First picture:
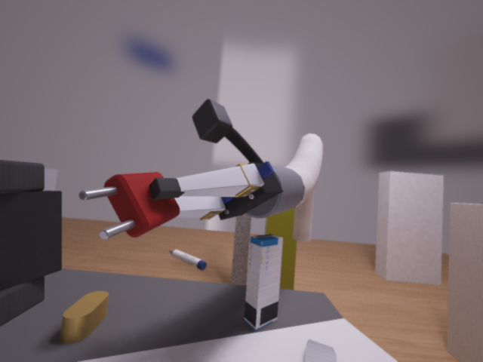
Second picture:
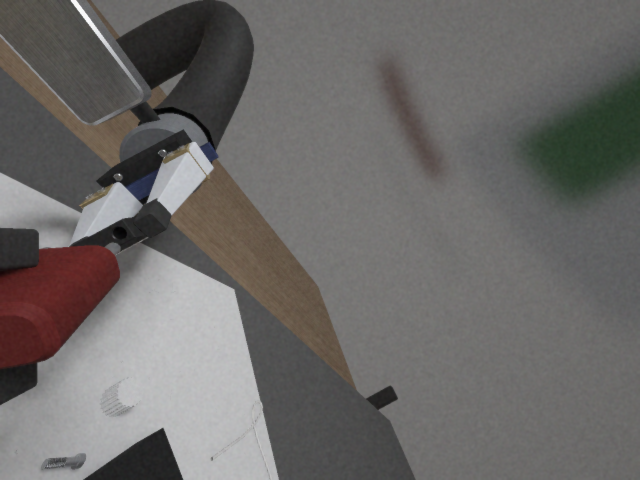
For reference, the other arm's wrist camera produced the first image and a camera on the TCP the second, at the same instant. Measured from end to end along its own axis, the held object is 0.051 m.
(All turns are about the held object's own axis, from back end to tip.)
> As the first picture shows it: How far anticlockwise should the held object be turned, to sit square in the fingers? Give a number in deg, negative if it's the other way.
+5

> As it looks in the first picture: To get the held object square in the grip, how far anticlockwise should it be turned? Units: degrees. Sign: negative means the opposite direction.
+5

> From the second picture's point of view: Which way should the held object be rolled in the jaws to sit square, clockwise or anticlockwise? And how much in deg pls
clockwise, 5°

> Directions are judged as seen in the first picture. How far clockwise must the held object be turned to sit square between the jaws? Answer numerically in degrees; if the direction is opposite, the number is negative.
-5
